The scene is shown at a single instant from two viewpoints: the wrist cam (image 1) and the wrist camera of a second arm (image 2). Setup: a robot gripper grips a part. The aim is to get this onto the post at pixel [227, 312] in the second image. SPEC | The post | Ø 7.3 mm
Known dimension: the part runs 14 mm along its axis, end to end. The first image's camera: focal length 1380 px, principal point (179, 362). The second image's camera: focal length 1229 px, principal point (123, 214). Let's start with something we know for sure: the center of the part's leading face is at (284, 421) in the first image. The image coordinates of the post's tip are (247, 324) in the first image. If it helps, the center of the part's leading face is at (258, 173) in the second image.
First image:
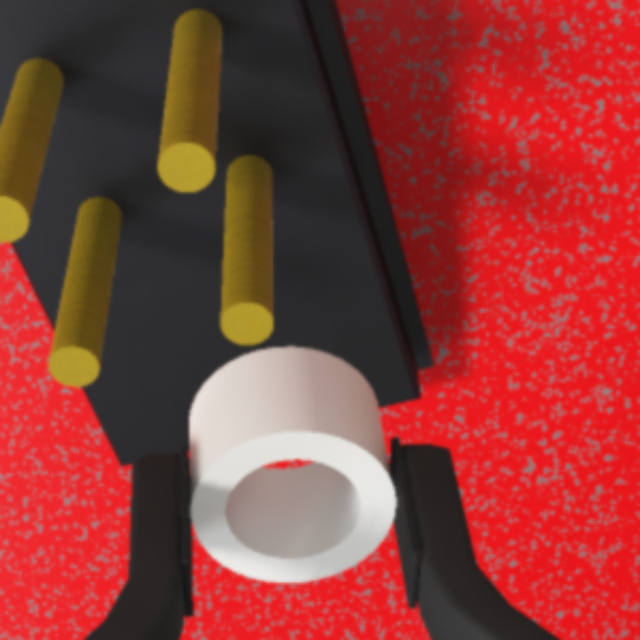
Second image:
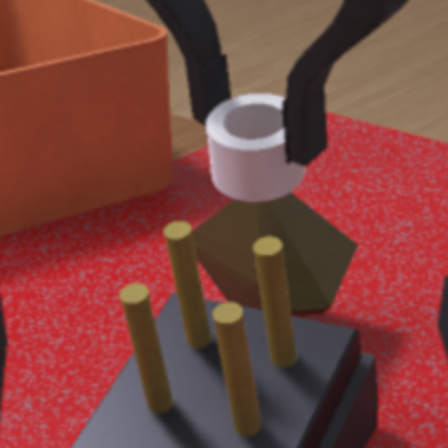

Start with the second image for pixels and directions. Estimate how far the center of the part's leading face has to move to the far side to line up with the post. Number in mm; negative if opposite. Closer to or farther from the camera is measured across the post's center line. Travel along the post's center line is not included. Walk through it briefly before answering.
The second image: leading end at (258, 173), post at (227, 312)
The first image: leading end at (284, 421), post at (247, 324)
Let g be the gap along the axis, d the offset away from the second image's camera, and s the offset to the right in the second image
s ≈ 12.3 mm
In the second image it looks 30.0 mm out along the axis: 0.74 g + 0.67 d - 0.02 s = 30.0
In the first image it looks 10.8 mm out along the axis: 0.59 g - 0.55 d - 0.59 s = 10.8
Solving: g = 35.8 mm, d = 5.6 mm
=> -5.6
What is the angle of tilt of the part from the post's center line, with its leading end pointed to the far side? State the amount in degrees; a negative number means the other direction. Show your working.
If it were straight, the part would be seen about 54° from end-on
It's seen about 53° from end-on
Its rear end leans 54 - 53 = 1° to the near side, so its leading end points to the far side
=> 1
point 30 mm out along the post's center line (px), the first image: (244, 471)
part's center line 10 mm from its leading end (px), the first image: (290, 481)
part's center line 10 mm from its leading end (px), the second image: (255, 137)
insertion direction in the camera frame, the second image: [0.18, 0.78, 0.60]
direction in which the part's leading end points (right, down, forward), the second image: [0.13, 0.77, 0.62]
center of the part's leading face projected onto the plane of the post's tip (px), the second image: (275, 289)
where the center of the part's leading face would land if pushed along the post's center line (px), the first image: (280, 246)
